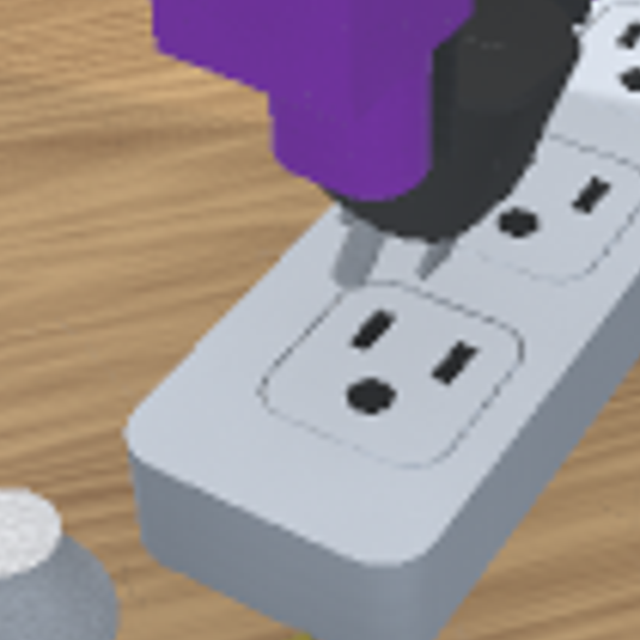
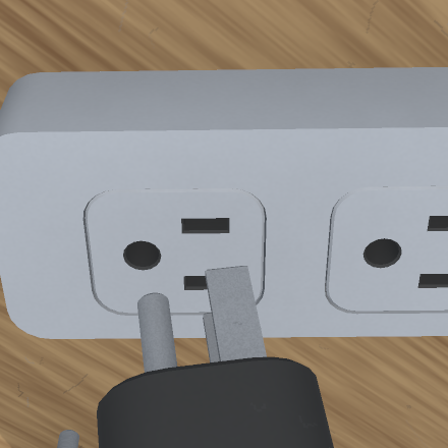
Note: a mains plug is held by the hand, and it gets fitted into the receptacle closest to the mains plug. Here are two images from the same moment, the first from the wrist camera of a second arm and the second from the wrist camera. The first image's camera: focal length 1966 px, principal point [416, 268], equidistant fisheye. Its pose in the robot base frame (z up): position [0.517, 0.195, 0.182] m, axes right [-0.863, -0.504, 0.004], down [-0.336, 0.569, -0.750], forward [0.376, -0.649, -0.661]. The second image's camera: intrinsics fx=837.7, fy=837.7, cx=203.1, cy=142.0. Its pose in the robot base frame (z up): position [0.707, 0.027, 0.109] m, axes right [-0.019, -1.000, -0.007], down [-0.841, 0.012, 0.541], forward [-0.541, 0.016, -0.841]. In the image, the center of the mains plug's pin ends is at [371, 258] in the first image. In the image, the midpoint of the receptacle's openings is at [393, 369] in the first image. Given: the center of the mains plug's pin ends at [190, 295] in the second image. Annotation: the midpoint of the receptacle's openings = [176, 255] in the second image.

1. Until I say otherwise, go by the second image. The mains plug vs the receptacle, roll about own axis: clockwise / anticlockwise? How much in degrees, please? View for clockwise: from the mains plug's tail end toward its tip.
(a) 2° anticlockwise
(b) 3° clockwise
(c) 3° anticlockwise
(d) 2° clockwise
d
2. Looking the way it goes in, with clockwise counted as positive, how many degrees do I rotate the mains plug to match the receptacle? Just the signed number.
-2
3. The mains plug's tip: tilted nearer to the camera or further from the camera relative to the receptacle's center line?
nearer
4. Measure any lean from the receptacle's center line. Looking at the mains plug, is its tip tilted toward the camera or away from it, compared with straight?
toward
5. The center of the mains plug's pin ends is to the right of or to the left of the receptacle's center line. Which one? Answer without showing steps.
right
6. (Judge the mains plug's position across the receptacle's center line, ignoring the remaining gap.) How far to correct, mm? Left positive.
3 mm
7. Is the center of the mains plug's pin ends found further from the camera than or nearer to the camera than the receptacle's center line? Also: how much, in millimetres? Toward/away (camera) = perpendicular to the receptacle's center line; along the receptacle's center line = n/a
nearer, 5 mm
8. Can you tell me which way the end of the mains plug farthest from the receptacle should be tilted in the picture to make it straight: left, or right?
Left
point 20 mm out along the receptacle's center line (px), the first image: [393, 255]
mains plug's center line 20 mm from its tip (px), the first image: [421, 144]
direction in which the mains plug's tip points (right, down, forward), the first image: [-0.32, 0.70, 0.64]
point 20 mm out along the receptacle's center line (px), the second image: [171, 341]
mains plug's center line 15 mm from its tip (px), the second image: [205, 387]
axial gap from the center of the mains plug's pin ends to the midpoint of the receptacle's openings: 15 mm
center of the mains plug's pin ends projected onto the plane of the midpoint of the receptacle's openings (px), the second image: [192, 232]
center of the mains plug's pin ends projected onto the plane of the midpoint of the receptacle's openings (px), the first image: [373, 343]
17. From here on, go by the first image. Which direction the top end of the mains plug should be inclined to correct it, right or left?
It should be inclined to the left.
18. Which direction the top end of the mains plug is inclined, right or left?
It is inclined to the right.
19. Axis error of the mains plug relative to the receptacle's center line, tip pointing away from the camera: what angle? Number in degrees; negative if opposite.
1
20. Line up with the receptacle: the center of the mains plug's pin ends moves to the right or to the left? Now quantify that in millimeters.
right, 3 mm
